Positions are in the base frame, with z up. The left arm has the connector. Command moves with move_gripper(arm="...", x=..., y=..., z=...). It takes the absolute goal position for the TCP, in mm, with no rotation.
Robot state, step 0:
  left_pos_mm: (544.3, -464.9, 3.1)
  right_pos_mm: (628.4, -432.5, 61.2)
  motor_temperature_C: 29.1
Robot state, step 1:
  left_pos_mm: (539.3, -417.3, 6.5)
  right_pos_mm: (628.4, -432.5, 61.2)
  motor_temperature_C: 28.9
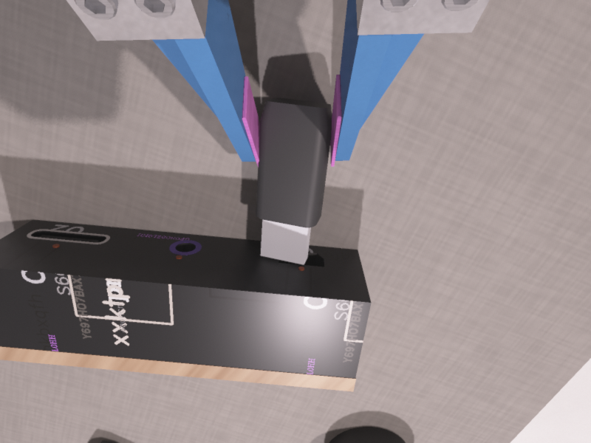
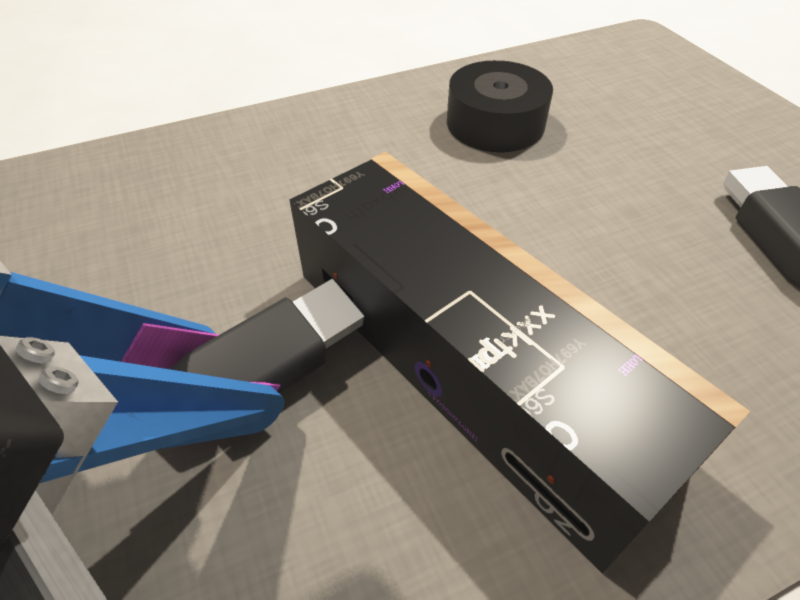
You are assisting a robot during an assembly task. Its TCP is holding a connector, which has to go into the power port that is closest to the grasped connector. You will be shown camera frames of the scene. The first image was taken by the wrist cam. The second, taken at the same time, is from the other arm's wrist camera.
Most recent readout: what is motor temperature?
28.9 C
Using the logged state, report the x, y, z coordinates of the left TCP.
(539.3, -417.3, 6.5)
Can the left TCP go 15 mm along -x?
move_gripper(arm="left", x=524.3, y=-417.3, z=6.5)
